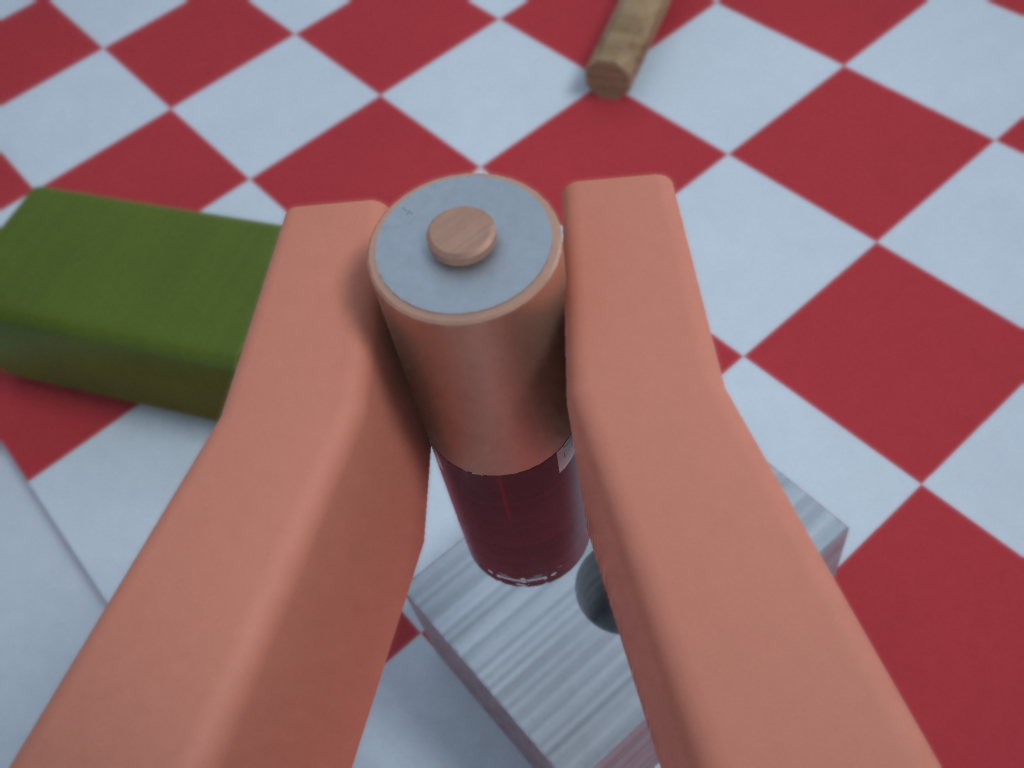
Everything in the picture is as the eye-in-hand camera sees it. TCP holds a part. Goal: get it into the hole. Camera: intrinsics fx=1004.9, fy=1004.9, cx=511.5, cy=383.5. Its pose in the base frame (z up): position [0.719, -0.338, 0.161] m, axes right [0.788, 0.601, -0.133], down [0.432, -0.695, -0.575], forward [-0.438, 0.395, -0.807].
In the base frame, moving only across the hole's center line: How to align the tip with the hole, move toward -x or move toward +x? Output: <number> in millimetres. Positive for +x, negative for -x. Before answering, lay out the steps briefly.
Move to the right ≈ 11.0 mm, along [0.72, 0.70, 0.00]
Move away from the viewer ≈ 5.6 mm, along [-0.70, 0.72, 0.00]
x: 11.0 × 0.72 + 5.6 × -0.7 = 4.0 mm
Answer: 4.0
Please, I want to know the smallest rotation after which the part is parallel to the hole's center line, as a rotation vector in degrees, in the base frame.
[-1, -3, 0]
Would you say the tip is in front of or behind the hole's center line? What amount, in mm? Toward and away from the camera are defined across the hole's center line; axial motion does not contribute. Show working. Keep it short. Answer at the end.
Tip at (528, 528), hole at (626, 585)
Gap along the axis ≈ 32.5 mm
Pushed straight in, it lands at (556, 635)
Its miss has a component of 37.2 px toward the viewer
Scale that way ≈ 6.69 px/mm
Offset = 37.2 / 6.69 = 5.6 mm
Answer: 5.6 mm in front
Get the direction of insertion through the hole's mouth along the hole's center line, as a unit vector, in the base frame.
[0.00, 0.00, -1.00]
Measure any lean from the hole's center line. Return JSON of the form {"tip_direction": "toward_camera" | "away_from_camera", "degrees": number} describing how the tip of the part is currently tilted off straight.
{"tip_direction": "away_from_camera", "degrees": 3}
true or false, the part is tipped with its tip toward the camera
false
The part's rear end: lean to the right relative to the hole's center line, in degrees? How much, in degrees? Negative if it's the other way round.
1
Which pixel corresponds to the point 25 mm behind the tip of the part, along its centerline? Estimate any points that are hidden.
(502, 417)
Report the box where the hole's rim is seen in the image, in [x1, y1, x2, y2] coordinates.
[575, 539, 678, 634]
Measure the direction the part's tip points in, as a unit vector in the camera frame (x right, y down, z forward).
[0.11, 0.53, 0.84]
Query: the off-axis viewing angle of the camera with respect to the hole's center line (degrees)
24
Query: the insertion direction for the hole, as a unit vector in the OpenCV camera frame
[0.13, 0.57, 0.81]
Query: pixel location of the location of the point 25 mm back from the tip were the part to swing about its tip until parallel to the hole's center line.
(496, 406)
